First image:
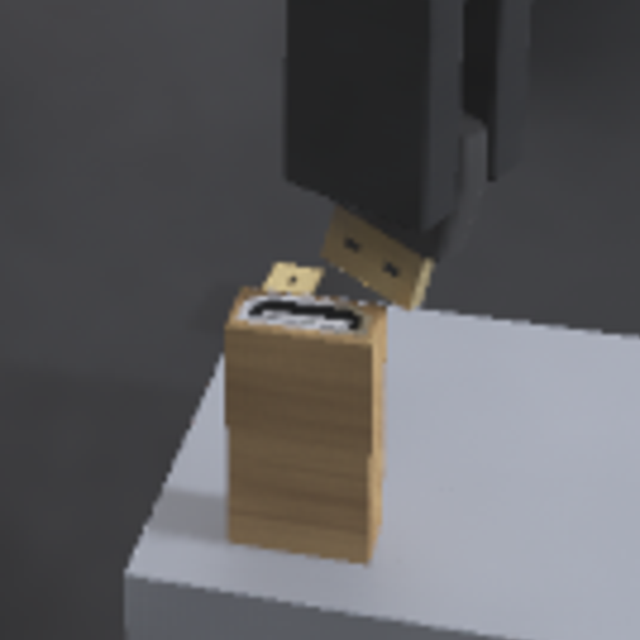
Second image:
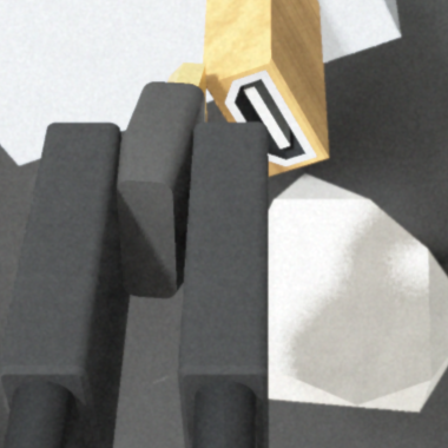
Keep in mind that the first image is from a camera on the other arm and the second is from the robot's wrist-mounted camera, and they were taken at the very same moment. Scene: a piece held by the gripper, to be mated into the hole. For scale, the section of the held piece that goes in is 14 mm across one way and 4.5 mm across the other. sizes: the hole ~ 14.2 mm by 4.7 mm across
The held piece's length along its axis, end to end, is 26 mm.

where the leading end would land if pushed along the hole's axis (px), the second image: (189, 102)
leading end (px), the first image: (373, 279)
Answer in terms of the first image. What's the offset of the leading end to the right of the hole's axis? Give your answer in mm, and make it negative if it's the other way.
+8.4
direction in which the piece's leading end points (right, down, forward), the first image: [-0.22, 0.89, 0.41]
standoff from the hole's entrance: 1.6 mm
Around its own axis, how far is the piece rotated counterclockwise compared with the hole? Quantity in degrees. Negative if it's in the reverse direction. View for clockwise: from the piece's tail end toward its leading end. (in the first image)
-24
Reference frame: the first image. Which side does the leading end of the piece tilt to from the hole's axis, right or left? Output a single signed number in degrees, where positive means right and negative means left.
-14
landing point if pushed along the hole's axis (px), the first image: (373, 290)
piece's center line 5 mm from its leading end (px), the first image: (383, 246)
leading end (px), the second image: (188, 111)
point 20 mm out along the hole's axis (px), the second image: (268, 244)
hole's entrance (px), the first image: (306, 313)
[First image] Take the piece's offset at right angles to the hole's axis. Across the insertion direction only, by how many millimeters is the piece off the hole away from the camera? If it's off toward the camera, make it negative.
+5.9 mm
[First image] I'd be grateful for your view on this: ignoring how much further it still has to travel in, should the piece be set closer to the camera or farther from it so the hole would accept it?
closer
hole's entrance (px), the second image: (267, 122)
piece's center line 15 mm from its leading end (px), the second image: (167, 179)
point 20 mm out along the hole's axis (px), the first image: (306, 172)
